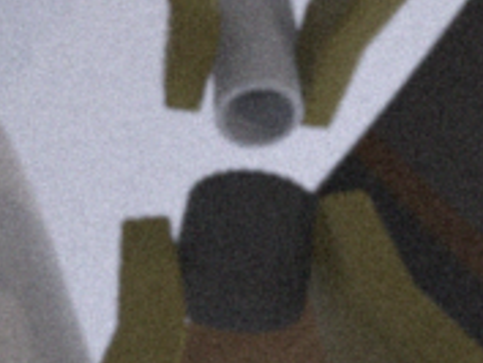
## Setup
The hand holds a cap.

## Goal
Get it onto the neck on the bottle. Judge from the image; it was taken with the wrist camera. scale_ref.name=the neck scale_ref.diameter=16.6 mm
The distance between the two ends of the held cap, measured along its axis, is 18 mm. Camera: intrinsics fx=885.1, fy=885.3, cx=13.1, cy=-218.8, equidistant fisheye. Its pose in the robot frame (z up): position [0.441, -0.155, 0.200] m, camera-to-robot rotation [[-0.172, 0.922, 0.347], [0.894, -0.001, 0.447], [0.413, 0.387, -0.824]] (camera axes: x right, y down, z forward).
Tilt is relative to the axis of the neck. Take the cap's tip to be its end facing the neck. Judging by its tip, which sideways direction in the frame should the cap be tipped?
Left
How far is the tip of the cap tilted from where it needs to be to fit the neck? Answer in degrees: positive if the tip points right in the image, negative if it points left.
+13°
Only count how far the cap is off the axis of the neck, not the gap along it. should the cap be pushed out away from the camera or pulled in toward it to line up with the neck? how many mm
pushed out away from the camera, 2 mm
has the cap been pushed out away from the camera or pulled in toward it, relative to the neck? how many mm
pulled in toward the camera, 2 mm
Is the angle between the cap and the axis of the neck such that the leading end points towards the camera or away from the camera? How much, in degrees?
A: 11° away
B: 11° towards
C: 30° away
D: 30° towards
B
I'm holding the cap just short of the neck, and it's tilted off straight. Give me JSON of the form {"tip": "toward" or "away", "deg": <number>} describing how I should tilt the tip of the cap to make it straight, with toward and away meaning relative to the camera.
{"tip": "away", "deg": 11}
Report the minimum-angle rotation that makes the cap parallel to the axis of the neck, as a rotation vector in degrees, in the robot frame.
[-8, -12, -9]
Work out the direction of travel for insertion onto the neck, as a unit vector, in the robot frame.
[0.01, 0.56, -0.83]
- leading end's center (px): (253, 205)
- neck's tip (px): (258, 116)
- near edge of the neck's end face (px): (255, 82)
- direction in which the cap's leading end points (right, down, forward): [0.32, -0.51, 0.80]
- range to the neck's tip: 16.9 cm
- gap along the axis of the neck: 2.5 cm
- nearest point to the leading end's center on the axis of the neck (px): (268, 210)
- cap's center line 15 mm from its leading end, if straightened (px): (257, 274)
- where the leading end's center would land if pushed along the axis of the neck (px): (244, 111)
